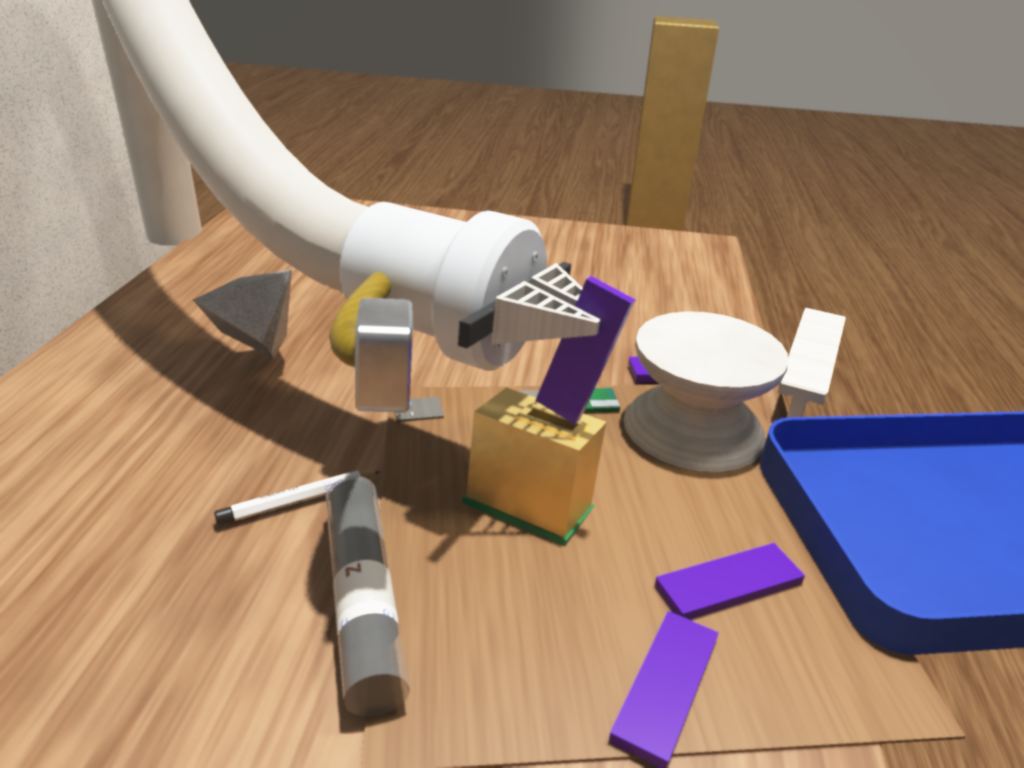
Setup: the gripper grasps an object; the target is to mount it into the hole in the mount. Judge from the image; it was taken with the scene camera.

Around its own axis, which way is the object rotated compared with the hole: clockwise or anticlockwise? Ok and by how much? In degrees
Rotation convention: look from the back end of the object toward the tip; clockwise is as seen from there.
Anticlockwise, 1 degree

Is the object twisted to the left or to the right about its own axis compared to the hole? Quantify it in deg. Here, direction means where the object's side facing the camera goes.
Right, 1 degree

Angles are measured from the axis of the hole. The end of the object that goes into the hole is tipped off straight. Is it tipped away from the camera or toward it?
away

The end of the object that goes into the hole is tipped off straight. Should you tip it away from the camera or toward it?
toward

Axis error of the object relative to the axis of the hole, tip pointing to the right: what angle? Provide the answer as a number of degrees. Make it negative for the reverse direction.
-13

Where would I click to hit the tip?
(557, 410)

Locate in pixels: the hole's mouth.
(552, 419)

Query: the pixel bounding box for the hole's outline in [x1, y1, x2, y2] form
[526, 408, 579, 430]

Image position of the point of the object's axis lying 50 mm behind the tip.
(591, 334)

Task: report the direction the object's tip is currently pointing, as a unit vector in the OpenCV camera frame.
[-0.32, 0.81, 0.50]

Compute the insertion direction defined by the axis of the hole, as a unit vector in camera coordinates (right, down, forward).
[-0.10, 0.88, 0.46]

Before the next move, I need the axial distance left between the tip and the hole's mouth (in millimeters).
6.0 mm

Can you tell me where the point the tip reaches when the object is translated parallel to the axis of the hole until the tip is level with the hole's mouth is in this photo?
(555, 420)

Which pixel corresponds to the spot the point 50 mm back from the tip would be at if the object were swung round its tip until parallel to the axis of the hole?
(569, 327)

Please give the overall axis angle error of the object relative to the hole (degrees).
14 degrees
